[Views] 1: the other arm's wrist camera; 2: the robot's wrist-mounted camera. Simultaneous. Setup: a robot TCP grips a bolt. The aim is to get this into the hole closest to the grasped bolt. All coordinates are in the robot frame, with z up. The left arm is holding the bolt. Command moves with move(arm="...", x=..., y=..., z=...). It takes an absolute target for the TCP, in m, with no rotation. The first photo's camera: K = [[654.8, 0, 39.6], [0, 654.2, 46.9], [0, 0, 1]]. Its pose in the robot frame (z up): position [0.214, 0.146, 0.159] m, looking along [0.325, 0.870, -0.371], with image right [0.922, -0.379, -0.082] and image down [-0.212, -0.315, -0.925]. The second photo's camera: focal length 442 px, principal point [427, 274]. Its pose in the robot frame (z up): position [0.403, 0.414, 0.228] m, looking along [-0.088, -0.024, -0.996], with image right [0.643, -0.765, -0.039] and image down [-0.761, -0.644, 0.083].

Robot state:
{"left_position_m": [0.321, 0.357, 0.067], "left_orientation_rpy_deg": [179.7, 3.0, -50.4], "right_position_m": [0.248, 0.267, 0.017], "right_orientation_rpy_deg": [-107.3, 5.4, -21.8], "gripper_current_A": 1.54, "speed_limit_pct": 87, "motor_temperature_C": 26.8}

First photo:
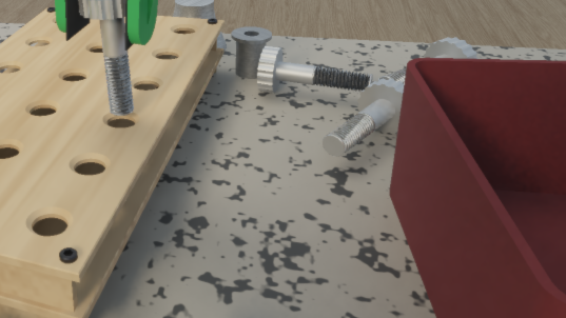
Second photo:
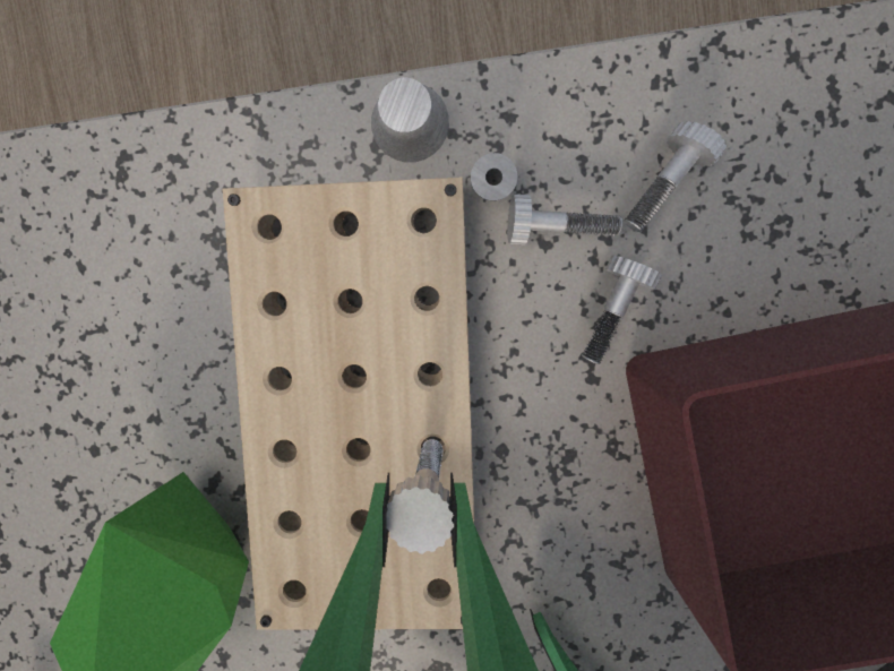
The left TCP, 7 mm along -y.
move(arm="left", x=0.321, y=0.350, z=0.067)
